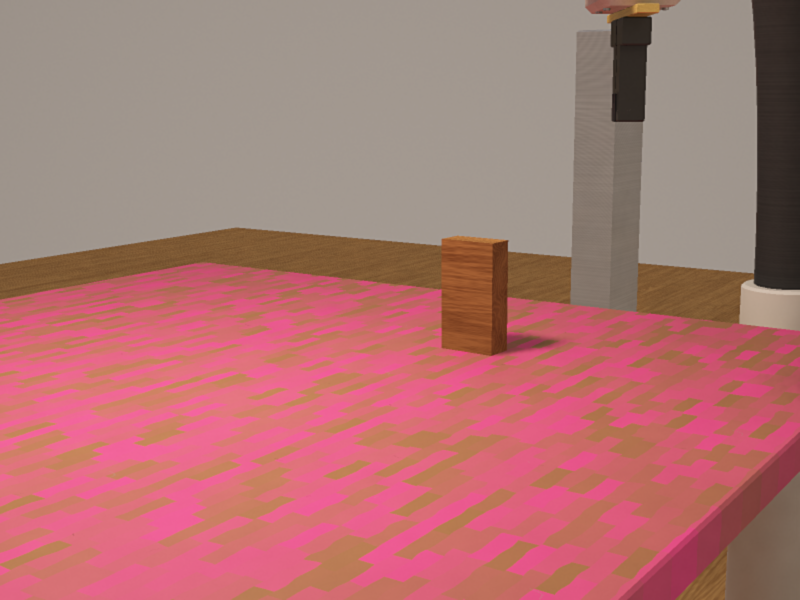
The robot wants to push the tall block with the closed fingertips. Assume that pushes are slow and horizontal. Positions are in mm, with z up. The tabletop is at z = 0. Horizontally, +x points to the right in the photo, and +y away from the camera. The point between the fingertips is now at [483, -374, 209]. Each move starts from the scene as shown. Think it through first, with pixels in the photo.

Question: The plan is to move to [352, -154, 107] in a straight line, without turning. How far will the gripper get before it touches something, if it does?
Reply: Path of the gripper's tip: [627, 121] to [434, 226]
Height above the table: 209 mm to 107 mm
Nothing is in the way.
Answer: All the way

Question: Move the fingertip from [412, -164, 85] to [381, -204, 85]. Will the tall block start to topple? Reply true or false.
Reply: Center of mass: [474, 294]
Path: [501, 250] to [470, 257]
The push is 85 mm up, and the edge of the base is 13 mm past the center of mass.
Tipping takes table friction over about 0.2, and most tables have more.
Answer: true
